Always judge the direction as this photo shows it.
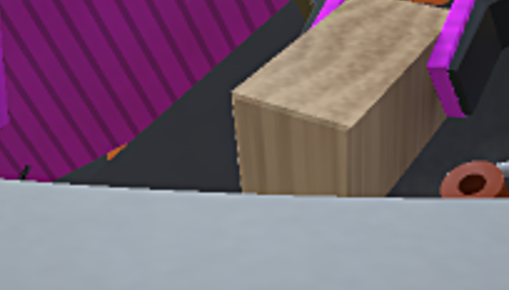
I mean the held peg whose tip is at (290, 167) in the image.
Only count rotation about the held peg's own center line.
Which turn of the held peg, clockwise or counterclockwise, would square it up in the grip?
counterclockwise
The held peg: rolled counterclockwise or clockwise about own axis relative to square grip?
clockwise
